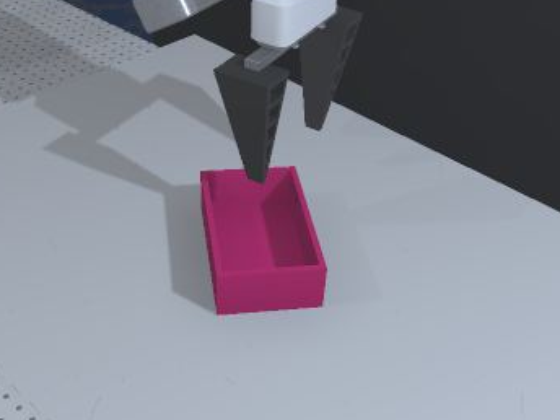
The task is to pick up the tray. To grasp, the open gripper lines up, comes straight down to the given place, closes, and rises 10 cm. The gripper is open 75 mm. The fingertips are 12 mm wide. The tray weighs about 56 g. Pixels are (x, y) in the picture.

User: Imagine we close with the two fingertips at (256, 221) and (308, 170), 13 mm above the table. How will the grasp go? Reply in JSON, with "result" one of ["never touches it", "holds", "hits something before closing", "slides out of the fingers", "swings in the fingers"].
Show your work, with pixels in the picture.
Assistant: Way in: clear.
The fingers overlap it by 20 mm from their tips.
Width at the pads: 13 mm
Once gripped, the pads press on it about 20° from head-on.
Weight: about 56 g
Center of mass: (258, 240), 60 mm horizontally from the middle of where it's gripped
The pads can hold that.
Answer: {"result": "holds"}
